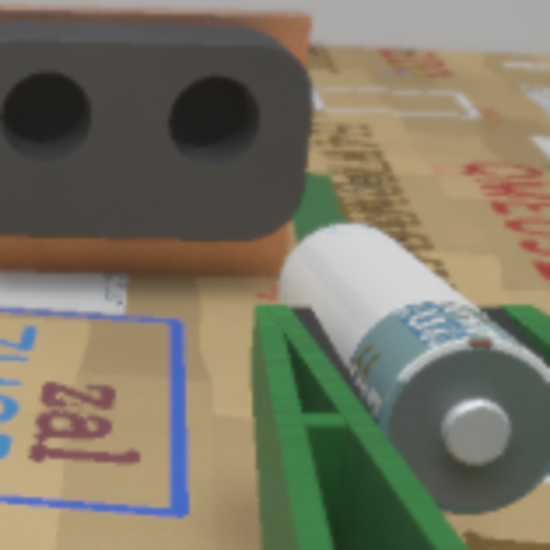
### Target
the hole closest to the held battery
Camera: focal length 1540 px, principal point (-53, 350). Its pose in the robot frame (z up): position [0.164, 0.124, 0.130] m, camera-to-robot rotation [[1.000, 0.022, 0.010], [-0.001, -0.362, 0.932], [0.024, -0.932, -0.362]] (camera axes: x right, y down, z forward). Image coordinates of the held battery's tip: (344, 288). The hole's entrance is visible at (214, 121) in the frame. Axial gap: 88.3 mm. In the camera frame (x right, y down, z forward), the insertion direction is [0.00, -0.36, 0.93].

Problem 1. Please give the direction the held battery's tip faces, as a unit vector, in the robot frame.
[0.06, 0.99, -0.11]
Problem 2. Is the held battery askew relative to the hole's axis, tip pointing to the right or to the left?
right
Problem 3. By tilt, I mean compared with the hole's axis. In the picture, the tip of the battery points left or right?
right
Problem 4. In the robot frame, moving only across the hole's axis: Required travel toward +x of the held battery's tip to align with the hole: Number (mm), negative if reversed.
0
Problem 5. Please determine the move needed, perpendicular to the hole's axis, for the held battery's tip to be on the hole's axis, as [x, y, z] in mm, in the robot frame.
[0.5, 0.0, -1.7]
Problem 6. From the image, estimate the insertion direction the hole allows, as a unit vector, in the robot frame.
[0.00, 1.00, 0.00]
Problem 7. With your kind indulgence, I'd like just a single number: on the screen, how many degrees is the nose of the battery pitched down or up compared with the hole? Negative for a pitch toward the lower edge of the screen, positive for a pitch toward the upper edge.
-6°
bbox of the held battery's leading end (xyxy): [277, 223, 411, 352]
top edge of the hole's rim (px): (217, 75)
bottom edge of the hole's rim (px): (211, 165)
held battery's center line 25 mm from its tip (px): (398, 346)
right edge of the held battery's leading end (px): (411, 289)
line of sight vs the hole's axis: 16°
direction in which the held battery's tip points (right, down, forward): [0.05, -0.25, 0.97]
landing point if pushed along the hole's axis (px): (212, 110)
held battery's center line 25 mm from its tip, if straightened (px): (409, 376)
